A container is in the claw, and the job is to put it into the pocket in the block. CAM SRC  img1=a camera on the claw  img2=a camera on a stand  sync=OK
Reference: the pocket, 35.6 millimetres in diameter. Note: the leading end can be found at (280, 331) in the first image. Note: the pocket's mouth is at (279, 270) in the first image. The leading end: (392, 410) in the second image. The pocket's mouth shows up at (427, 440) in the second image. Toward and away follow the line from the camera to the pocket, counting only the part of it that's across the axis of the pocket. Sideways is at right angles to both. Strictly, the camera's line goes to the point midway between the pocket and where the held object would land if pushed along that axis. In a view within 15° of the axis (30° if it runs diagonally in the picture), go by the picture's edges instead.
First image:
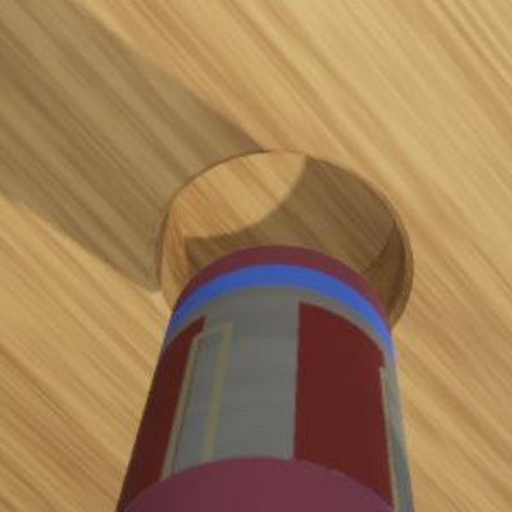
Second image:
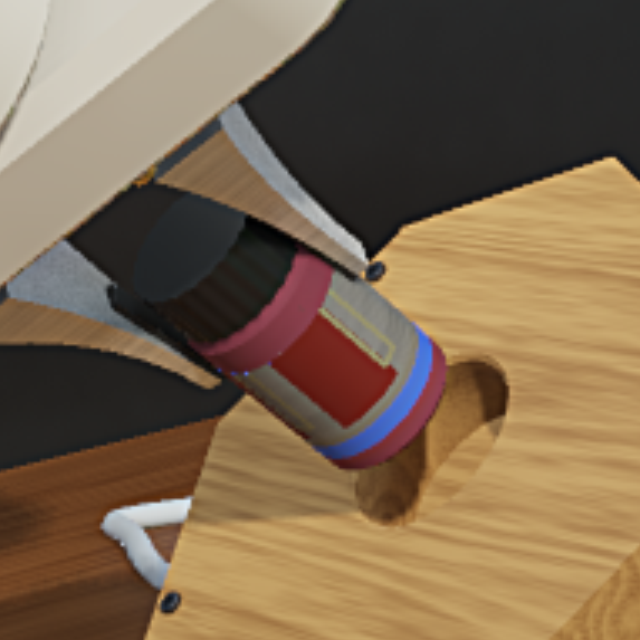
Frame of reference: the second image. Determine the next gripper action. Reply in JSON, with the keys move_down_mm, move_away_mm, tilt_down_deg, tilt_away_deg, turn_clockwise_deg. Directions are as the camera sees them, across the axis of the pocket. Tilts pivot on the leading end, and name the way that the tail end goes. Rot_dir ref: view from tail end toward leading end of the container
{"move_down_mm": 0.0, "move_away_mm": 1.7, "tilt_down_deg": 0, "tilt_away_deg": 0, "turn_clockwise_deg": 0}
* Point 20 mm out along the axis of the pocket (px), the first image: (269, 378)
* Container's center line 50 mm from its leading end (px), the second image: (198, 244)
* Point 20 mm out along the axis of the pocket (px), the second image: (353, 377)
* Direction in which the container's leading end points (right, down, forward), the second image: [0.58, 0.53, 0.63]
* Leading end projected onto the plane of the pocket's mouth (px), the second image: (431, 443)
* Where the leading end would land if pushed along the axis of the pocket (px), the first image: (284, 280)

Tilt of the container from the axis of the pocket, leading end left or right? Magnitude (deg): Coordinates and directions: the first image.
0°

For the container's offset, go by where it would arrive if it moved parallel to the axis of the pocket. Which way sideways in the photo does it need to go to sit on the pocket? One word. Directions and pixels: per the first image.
left

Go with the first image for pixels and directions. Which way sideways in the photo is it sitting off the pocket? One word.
right
